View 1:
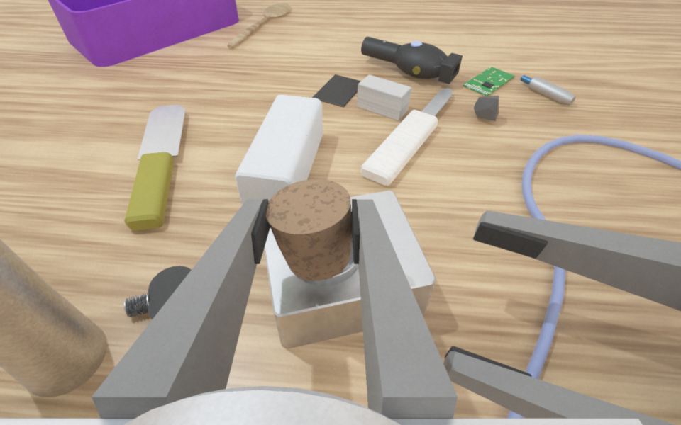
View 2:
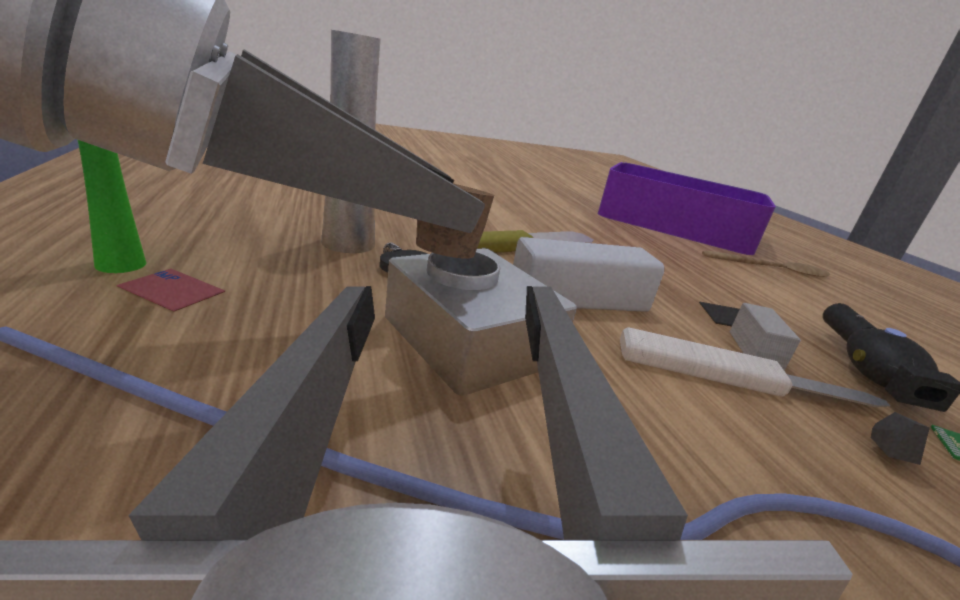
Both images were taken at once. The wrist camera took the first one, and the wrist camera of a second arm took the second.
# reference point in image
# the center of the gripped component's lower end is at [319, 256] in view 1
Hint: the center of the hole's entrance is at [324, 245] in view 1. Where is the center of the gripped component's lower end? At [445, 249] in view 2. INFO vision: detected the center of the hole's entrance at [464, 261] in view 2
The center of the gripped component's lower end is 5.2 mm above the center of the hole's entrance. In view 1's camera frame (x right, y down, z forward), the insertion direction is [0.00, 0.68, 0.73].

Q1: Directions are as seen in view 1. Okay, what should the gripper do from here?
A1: Swing the gripped component's top 7 deg right and 7 deg closer to the camera, pivoting on its leading end. Move the gripped component 2.3 mm right and 9.6 mm farther from the camera. Then slide it straight in.
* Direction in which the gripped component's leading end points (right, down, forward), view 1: [0.12, 0.76, 0.64]
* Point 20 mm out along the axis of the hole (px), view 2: [470, 220]
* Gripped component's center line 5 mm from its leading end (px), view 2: [447, 239]
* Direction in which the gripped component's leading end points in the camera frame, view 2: [-0.22, 0.93, 0.28]
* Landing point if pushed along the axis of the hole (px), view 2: [443, 260]
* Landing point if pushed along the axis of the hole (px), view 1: [319, 263]
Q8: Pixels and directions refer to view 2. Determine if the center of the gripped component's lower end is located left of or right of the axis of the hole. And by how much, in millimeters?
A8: Left, 9.6 mm
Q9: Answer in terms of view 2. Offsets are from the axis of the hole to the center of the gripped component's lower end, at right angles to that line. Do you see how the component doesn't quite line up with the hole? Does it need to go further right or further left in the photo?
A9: It needs to go further right.
